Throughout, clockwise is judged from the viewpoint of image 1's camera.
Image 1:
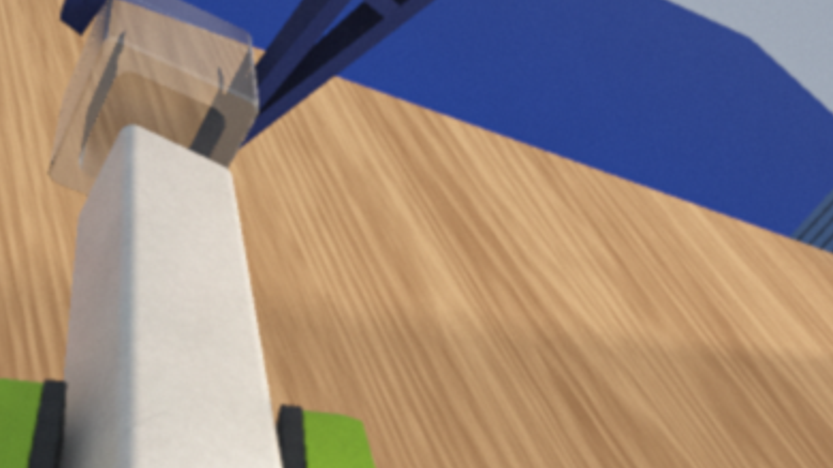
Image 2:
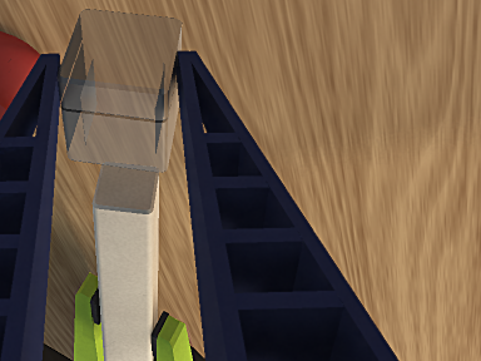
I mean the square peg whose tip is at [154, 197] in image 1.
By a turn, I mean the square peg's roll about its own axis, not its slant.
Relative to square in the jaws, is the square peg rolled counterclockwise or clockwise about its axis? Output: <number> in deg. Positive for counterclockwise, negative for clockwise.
-20.6
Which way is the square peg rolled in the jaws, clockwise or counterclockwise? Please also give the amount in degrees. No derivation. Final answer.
Clockwise, 20.6°
